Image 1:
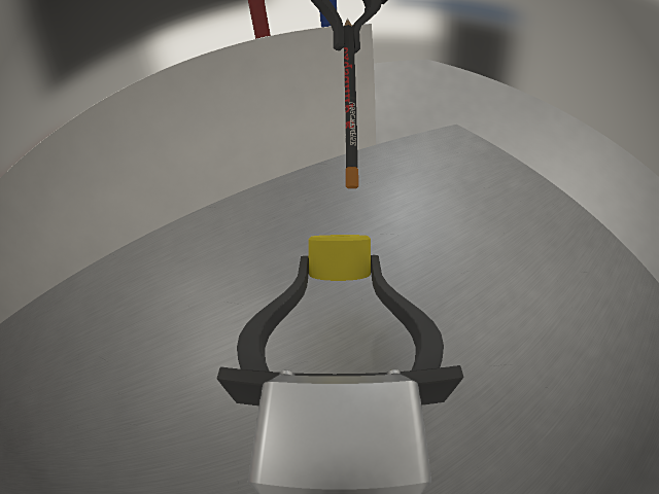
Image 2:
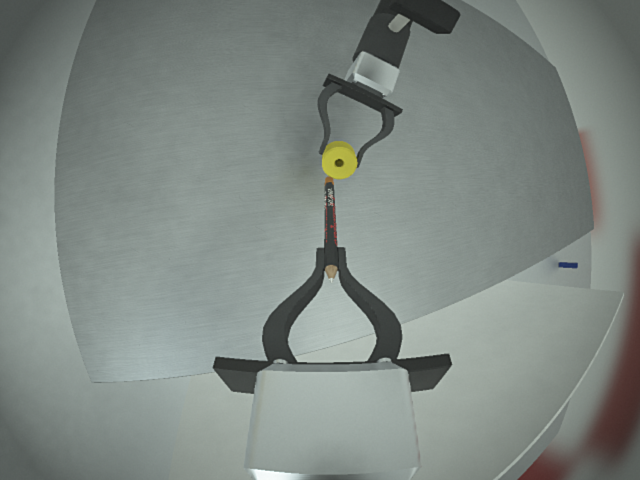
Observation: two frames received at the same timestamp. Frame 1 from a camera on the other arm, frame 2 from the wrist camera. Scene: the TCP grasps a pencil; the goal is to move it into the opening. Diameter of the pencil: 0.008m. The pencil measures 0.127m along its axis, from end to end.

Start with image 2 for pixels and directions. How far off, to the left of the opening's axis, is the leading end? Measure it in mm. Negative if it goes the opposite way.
+10.4
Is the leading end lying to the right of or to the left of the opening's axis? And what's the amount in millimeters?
10.4 mm left
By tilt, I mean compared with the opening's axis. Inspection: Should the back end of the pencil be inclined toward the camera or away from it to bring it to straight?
The back end should be inclined 2° away from the camera.
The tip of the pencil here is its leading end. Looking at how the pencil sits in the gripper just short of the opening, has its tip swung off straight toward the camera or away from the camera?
Its tip has swung 2° away from the camera.
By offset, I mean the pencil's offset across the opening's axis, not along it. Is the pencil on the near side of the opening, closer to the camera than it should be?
No
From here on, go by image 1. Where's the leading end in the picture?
(352, 188)
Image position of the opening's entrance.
(340, 236)
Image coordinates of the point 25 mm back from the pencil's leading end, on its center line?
(351, 147)
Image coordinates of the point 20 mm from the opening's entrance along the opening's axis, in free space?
(340, 200)
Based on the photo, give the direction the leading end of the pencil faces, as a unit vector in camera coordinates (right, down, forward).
[0.01, 0.99, 0.12]
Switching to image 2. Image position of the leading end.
(329, 179)
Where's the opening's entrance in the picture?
(339, 163)
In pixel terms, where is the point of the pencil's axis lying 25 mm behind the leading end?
(329, 192)
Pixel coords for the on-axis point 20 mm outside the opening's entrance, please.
(340, 171)
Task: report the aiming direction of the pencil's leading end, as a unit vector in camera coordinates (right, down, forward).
[0.02, -0.60, 0.80]
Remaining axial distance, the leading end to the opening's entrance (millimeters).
28.1 mm
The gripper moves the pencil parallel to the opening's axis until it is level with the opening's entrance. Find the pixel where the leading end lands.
(328, 167)
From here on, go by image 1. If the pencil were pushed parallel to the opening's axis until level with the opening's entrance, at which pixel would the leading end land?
(352, 235)
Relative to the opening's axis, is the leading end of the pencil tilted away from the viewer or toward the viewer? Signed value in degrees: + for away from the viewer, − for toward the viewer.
+1
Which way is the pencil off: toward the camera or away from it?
Away from the camera, 8.8 mm.
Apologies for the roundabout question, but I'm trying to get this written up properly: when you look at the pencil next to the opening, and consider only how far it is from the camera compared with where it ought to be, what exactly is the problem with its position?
It's too far from the camera
